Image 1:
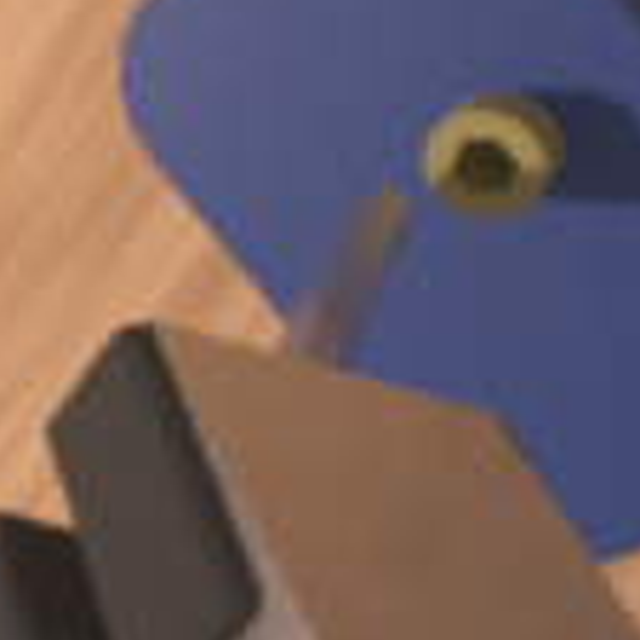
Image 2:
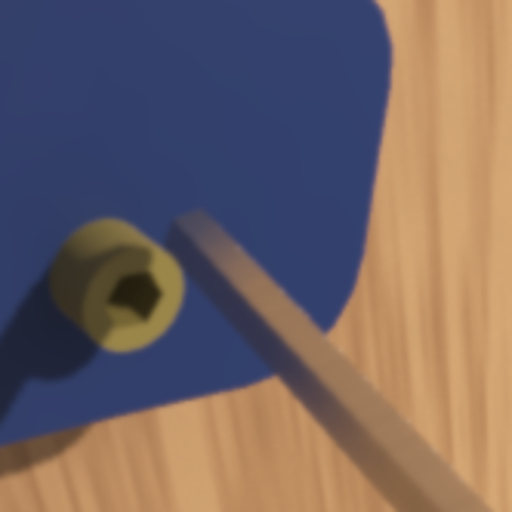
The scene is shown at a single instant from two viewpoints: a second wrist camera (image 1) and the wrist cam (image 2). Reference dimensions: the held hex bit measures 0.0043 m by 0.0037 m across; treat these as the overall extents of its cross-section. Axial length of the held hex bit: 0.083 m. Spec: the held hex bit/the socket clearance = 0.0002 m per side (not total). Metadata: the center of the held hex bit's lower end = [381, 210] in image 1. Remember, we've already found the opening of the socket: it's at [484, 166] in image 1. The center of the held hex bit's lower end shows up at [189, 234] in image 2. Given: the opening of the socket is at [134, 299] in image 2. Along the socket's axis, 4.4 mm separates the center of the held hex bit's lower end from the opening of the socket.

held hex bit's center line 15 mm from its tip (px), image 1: [349, 279]
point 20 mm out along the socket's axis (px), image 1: [416, 245]
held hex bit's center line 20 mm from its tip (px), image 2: [319, 374]
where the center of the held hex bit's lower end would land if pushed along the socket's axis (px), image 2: [161, 214]
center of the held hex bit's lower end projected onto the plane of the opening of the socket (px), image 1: [396, 194]
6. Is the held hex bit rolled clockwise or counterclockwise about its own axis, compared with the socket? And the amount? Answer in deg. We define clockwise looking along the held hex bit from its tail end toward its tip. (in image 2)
16° counterclockwise
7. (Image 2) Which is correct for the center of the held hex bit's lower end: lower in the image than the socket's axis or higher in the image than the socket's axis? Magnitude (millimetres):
6.0 mm higher
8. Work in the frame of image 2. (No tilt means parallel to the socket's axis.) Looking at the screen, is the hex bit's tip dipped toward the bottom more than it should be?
No
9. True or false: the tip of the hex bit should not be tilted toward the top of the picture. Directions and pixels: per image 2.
True
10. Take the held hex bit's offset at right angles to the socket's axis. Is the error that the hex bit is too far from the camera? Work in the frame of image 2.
No
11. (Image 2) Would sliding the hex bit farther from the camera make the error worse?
No
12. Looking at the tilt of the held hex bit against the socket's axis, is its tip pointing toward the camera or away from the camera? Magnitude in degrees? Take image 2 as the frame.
1° away
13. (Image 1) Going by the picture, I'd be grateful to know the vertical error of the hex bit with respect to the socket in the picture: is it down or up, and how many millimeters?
Down, 3.5 mm
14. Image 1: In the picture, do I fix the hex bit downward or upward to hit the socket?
Fix it upward in the picture.
